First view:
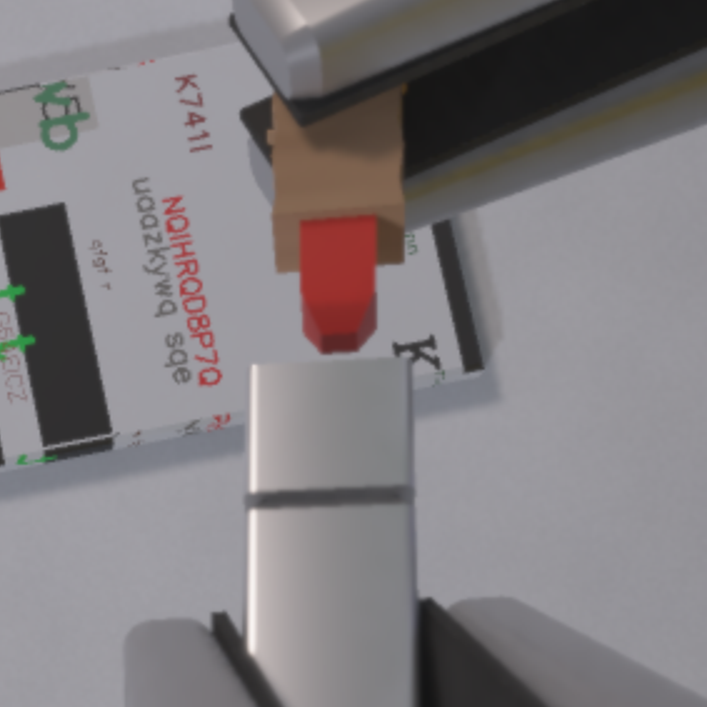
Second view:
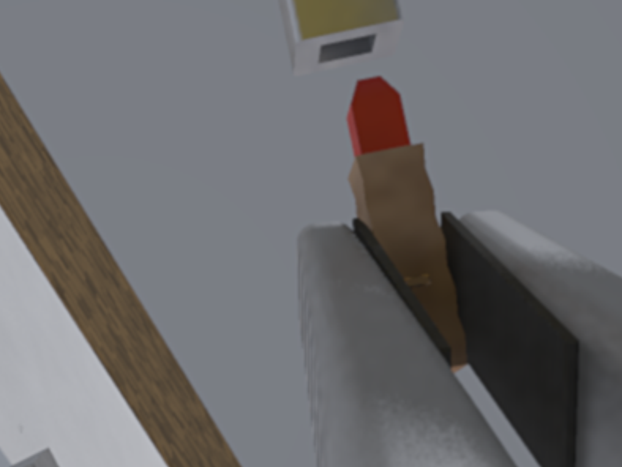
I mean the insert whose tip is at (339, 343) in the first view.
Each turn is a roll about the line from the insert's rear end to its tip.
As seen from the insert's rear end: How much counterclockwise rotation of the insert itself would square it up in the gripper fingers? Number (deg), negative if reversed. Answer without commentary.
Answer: -1.3
